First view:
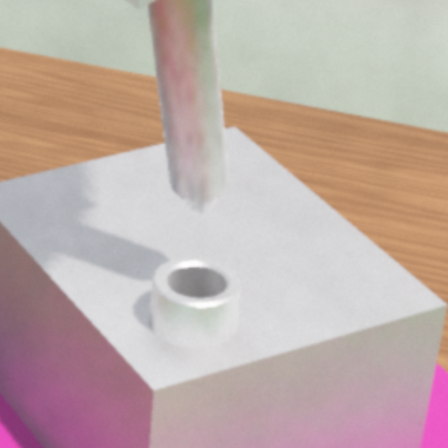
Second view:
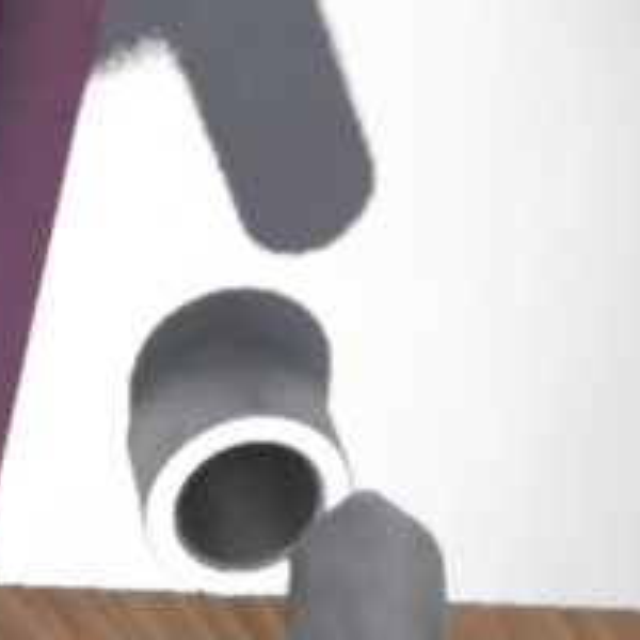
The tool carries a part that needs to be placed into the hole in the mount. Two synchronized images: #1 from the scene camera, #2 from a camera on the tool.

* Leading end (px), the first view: [202, 207]
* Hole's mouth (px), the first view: [196, 279]
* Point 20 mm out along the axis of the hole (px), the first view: [205, 185]
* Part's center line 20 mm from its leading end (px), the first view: [192, 120]
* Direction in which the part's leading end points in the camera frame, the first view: [0.15, 0.70, 0.69]
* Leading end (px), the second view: [365, 509]
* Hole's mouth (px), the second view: [249, 507]
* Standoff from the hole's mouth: 10 mm
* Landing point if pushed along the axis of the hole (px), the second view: [334, 424]
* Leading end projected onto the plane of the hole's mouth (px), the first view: [198, 253]
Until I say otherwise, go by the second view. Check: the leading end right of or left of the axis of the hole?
Right
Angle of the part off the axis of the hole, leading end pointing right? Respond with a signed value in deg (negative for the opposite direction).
12
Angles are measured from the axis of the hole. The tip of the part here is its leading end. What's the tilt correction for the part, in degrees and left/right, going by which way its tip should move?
12° left
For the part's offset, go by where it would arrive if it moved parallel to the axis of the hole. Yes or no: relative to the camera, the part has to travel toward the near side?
No
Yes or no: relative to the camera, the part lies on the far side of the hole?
No
